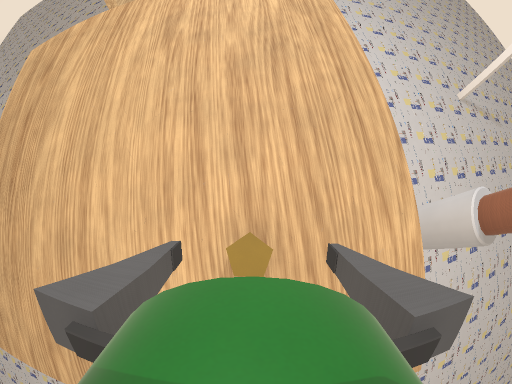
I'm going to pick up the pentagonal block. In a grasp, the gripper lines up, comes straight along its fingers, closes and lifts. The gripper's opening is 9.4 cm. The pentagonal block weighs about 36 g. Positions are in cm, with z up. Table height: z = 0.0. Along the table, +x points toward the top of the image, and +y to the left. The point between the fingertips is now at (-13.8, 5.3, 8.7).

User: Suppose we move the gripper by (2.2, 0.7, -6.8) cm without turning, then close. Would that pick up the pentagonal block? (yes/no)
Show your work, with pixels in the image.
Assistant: Open fingertips: (198, 225) and (297, 227)
Their height above the table: 1.9 cm
Way in: clear.
The fingers overlap it by 2.2 cm from their tips.
They meet a corner or a slope.
That's too steep for friction to hold.
Answer: no

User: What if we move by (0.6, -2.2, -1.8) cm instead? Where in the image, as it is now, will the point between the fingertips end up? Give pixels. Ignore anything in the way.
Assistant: (285, 244)

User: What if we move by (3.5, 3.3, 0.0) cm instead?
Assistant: (204, 199)

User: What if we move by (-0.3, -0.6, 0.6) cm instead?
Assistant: (264, 259)

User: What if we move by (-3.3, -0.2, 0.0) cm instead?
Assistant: (257, 304)

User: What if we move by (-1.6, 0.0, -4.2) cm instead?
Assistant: (254, 270)

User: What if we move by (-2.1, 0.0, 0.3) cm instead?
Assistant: (254, 286)

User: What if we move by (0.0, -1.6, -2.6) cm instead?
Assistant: (276, 252)

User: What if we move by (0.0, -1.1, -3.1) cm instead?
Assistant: (269, 251)
